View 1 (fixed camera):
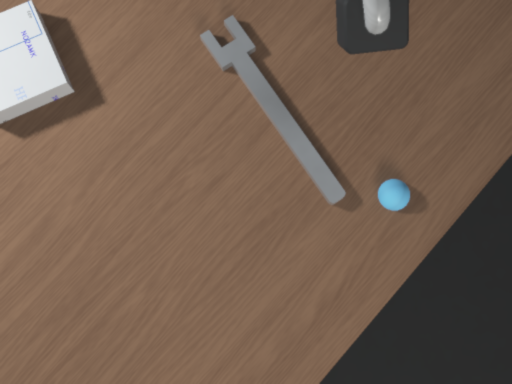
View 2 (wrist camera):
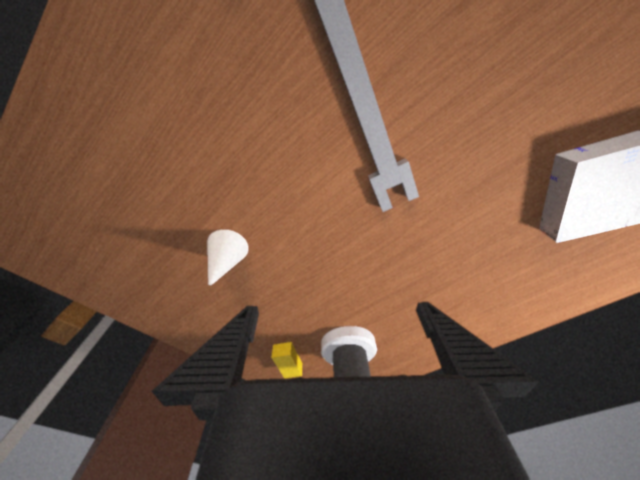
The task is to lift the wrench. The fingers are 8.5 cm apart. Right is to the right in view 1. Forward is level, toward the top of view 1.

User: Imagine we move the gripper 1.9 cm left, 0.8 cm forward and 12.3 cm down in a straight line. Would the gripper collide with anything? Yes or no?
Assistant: No
